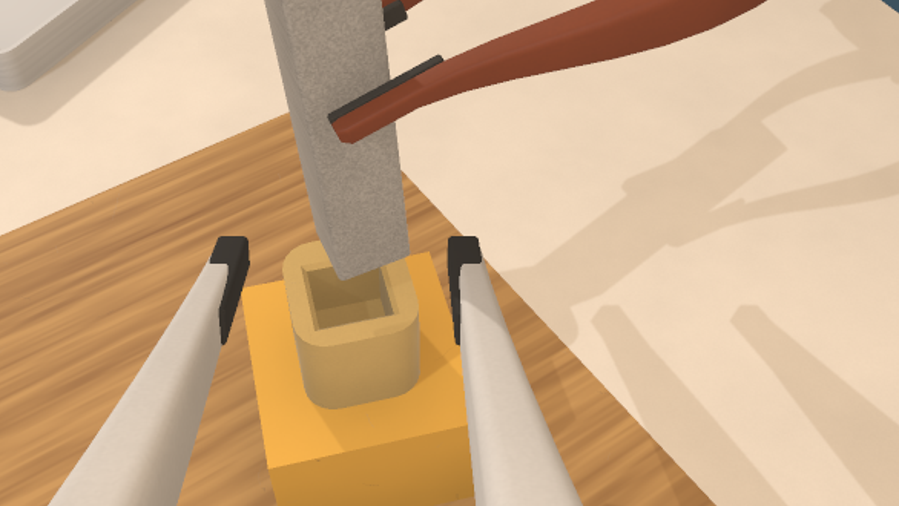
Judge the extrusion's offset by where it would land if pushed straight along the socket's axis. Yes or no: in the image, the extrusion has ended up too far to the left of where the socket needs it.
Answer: No

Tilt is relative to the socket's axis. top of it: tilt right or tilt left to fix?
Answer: right

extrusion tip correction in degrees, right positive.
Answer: -3

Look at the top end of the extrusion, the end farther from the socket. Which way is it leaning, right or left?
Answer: Left

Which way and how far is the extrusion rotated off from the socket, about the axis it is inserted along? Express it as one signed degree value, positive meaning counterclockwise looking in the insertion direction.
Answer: +9°

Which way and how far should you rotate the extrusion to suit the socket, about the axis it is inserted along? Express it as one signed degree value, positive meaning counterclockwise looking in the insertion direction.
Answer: -9°

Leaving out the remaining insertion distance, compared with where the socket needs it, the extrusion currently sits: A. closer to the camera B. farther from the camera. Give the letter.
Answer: B

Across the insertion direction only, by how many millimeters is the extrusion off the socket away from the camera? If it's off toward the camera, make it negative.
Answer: +3 mm
